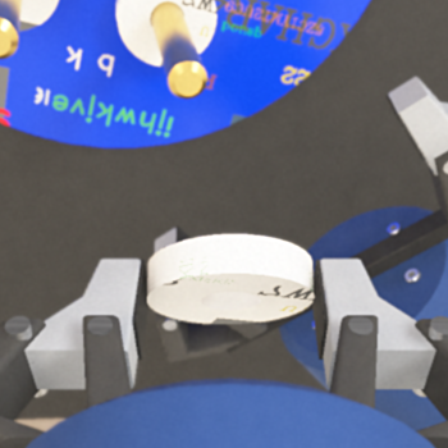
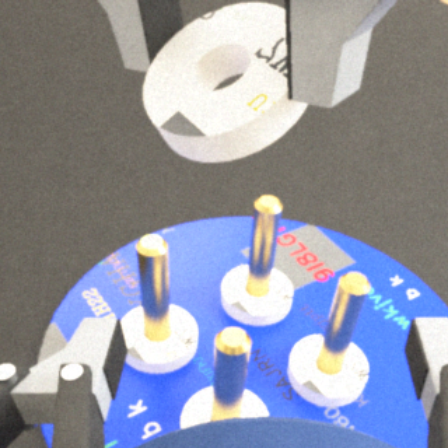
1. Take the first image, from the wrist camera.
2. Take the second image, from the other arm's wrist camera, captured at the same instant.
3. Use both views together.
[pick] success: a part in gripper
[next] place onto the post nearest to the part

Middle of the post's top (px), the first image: (188, 83)
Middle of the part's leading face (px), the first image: (229, 266)
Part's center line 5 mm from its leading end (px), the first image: (230, 288)
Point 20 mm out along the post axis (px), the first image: (199, 115)
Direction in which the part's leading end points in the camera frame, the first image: [-0.02, -0.94, 0.33]
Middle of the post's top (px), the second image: (233, 337)
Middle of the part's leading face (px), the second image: (234, 96)
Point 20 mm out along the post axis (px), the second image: (237, 294)
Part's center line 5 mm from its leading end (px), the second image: (226, 78)
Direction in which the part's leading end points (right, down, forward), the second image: [0.30, 0.38, 0.88]
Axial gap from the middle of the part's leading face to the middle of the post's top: 81.7 mm
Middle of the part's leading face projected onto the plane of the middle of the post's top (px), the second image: (219, 338)
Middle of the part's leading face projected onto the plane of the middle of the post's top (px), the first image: (179, 95)
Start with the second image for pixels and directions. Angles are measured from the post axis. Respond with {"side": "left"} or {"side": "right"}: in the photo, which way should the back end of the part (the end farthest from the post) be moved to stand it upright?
{"side": "right"}
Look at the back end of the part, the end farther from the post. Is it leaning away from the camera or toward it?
Toward it
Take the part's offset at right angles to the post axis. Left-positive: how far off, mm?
4.7 mm
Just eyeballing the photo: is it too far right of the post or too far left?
It's too far left.
